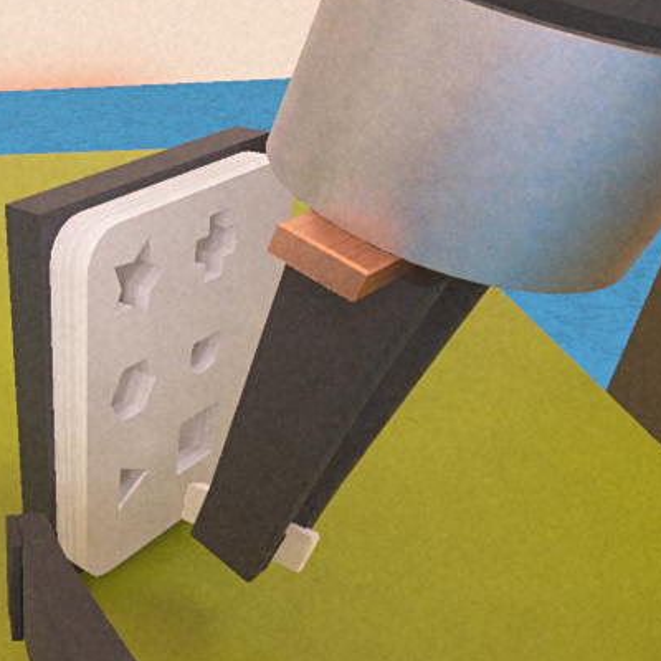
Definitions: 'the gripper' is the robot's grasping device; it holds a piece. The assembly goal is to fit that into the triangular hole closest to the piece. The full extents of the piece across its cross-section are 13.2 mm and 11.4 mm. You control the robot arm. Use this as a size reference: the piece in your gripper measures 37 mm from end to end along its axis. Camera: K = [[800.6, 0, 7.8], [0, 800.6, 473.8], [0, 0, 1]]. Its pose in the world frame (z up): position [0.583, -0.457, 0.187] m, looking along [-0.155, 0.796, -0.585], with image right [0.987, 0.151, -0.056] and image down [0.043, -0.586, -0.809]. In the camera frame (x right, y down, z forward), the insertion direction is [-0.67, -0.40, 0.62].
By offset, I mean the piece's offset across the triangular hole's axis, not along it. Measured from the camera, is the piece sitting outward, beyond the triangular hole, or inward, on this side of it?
Outward

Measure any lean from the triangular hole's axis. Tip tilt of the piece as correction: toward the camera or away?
As correction, the tip should be tilted 11° away from the camera.

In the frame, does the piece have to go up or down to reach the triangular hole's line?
It has to go down in the frame.

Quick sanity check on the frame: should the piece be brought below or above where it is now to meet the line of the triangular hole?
Below

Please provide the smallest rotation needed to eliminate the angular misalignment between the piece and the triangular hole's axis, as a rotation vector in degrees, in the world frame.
[-3, -4, -10]

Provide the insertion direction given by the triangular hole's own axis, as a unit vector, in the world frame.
[-0.78, 0.63, 0.00]

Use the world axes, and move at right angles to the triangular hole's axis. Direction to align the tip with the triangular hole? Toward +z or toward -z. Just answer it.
-z

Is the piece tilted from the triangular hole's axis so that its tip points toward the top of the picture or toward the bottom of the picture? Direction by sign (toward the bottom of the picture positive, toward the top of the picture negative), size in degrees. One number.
3

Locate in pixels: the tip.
(189, 494)

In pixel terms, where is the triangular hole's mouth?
(129, 482)

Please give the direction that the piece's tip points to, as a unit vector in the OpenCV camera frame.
[-0.79, -0.39, 0.47]

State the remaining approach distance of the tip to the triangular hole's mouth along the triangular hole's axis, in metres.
0.0177 m

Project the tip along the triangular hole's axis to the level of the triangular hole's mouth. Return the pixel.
(143, 470)
